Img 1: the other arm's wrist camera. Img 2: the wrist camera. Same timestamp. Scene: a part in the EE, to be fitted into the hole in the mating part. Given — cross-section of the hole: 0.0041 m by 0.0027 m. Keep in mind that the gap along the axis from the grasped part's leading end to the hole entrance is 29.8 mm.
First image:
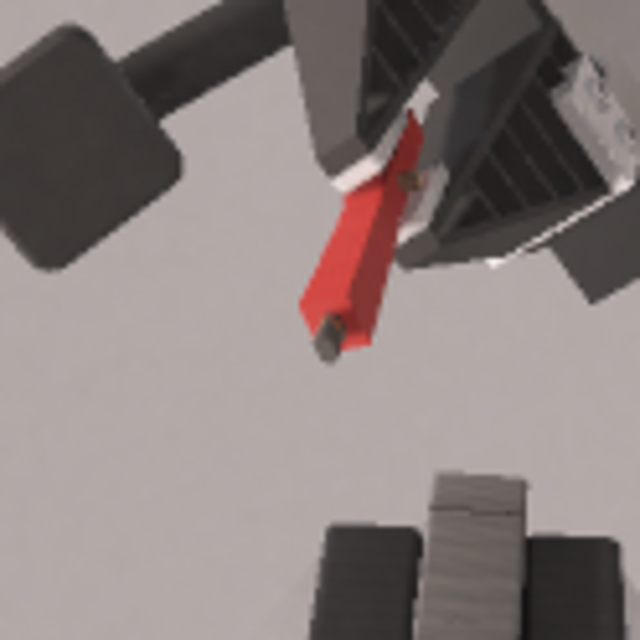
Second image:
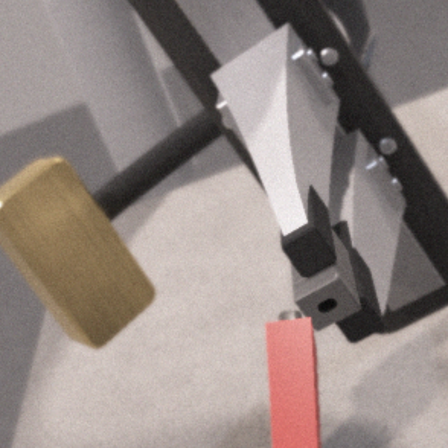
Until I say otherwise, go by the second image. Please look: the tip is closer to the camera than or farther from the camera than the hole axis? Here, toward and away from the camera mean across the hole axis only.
Closer

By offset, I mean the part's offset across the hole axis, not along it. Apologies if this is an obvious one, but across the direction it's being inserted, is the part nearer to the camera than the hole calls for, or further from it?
nearer

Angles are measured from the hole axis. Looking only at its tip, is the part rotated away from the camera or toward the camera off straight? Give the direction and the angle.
Toward the camera, 6°

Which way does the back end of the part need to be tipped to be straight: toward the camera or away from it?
The back end needs to be tipped toward the camera.

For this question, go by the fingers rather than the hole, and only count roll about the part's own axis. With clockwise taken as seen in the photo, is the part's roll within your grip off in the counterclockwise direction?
Yes

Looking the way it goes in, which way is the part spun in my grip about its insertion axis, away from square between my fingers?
Counterclockwise

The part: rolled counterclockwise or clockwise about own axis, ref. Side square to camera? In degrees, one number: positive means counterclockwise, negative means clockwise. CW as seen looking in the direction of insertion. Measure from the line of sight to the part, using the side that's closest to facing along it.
7

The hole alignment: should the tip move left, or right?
Right

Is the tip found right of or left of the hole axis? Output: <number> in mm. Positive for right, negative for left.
-7

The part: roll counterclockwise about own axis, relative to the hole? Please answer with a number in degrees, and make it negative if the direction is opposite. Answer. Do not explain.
-23
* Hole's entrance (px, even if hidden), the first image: (478, 515)
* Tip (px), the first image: (325, 350)
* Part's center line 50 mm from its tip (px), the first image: (402, 134)
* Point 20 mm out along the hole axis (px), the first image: (489, 399)
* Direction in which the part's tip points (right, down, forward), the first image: [-0.11, 0.69, -0.71]
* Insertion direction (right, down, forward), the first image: [-0.03, 0.65, -0.76]
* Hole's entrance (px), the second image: (327, 305)
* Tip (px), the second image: (290, 315)
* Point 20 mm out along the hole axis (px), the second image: (337, 366)
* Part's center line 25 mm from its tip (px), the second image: (296, 435)
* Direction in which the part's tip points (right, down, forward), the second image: [0.11, -0.51, 0.85]
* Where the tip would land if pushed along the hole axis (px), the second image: (283, 230)
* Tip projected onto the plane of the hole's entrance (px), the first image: (285, 515)
